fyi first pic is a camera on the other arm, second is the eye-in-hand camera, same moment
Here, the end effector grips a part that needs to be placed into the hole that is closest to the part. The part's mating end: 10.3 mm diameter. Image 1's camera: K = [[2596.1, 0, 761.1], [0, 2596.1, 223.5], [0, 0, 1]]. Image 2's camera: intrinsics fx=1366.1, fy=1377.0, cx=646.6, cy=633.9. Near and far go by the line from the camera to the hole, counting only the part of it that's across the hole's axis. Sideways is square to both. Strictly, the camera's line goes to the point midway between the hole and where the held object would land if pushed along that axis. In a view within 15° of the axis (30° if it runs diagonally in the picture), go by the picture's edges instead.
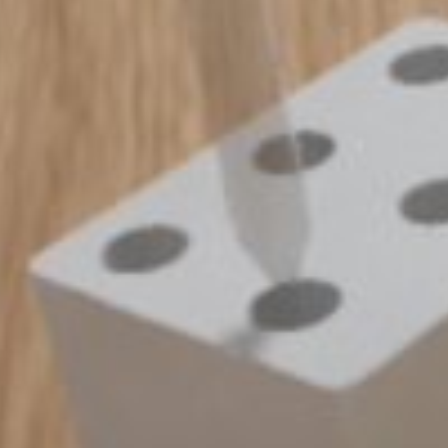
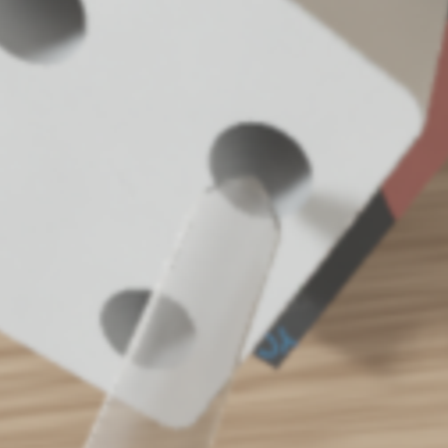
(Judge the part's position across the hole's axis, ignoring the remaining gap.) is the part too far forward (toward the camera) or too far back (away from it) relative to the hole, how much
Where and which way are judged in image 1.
too far back, 1 mm
